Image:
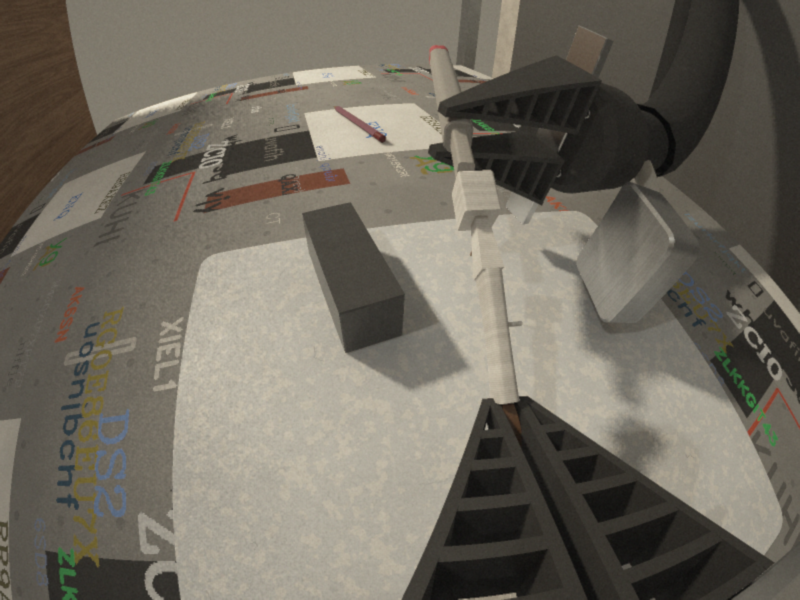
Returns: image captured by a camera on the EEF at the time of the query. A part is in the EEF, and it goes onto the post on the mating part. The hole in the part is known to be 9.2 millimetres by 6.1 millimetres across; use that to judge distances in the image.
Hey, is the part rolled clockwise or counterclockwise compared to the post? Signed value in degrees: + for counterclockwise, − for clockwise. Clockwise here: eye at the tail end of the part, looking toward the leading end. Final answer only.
0
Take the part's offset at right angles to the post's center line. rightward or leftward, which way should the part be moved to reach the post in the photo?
leftward
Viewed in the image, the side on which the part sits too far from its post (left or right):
Right
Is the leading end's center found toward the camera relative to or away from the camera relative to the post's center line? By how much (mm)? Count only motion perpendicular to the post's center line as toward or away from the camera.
toward, 4.2 mm
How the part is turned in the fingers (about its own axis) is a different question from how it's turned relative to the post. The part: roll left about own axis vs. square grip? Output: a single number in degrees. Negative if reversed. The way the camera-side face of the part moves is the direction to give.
-1
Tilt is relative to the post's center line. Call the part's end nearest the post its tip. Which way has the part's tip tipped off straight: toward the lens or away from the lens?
Toward the lens, by 20°.
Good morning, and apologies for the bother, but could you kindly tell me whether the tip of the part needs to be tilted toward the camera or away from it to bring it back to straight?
Away
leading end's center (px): (471, 182)
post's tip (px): (465, 172)
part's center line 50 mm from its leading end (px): (499, 360)
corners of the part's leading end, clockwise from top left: (457, 170), (493, 170), (483, 193), (451, 194)
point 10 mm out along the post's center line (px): (469, 193)
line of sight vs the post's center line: 38°
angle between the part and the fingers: 55°
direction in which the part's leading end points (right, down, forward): [-0.09, -0.97, 0.22]
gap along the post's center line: 10.4 mm
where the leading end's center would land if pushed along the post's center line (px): (466, 162)
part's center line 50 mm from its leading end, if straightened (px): (497, 344)
